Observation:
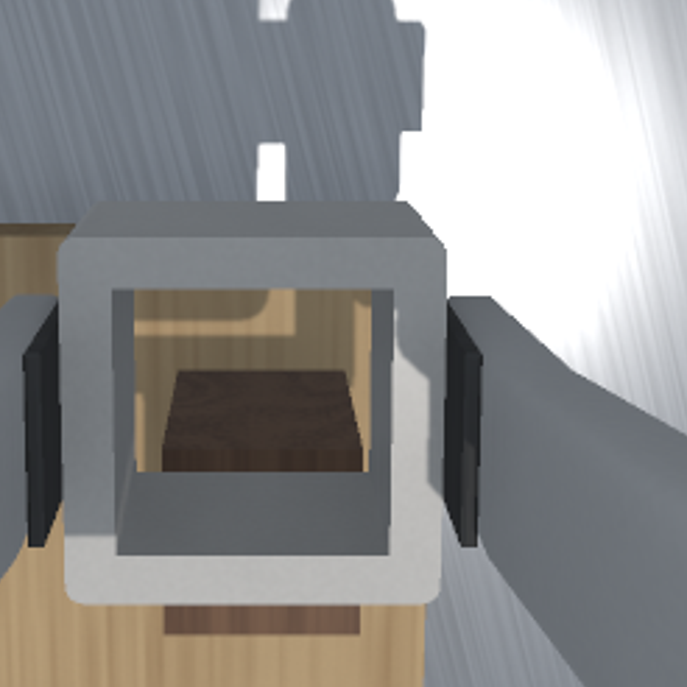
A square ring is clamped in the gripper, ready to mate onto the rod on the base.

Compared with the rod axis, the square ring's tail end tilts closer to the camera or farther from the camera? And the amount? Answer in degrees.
Closer, 1 deg
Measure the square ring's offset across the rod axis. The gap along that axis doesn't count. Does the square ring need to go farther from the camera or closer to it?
Farther from the camera, by 22 mm.
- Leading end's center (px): (252, 359)
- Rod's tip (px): (262, 543)
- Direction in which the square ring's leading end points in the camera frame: [0.00, -0.13, 0.99]
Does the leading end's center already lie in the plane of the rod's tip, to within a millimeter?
Yes
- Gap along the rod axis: 0 mm
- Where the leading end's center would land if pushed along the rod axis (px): (252, 358)
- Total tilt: 1 deg
